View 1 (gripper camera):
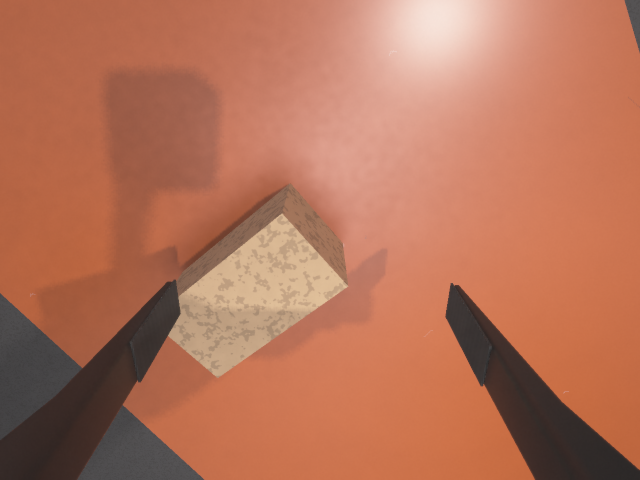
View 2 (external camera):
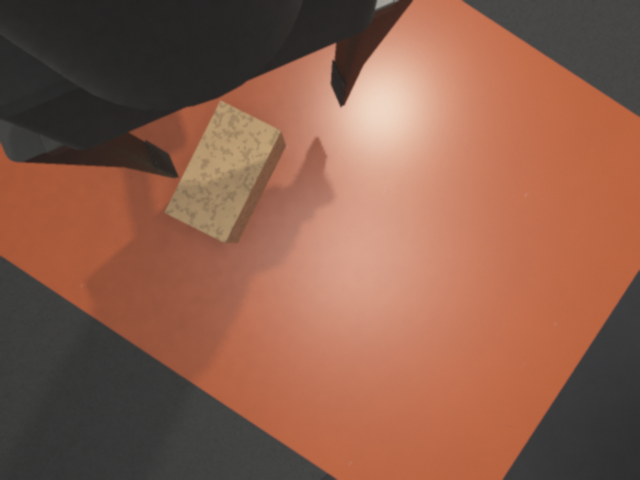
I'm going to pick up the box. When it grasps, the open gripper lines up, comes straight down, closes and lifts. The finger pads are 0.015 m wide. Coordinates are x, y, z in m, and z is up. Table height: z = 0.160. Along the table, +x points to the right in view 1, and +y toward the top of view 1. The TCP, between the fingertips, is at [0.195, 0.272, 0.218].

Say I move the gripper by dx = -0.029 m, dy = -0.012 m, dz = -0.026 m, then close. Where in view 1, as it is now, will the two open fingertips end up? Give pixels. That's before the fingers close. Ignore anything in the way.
[137, 289] and [363, 292]

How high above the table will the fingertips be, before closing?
0.032 m

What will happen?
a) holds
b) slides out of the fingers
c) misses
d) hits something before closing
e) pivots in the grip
a

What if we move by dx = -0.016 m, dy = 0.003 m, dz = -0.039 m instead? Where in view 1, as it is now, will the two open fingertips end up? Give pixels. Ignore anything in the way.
[170, 247] and [387, 250]

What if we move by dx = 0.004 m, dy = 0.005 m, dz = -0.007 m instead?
[192, 276] and [453, 280]

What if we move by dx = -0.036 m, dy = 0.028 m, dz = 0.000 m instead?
[64, 225] and [355, 229]

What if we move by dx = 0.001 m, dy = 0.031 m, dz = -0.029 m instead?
[194, 194] and [439, 197]

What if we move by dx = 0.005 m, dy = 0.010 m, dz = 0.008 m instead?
[182, 283] and [473, 286]

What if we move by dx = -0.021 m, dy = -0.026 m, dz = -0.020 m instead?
[155, 323] and [381, 325]

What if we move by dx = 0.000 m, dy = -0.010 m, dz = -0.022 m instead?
[198, 289] and [429, 292]

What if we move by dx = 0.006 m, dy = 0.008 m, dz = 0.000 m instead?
[191, 279] and [466, 282]
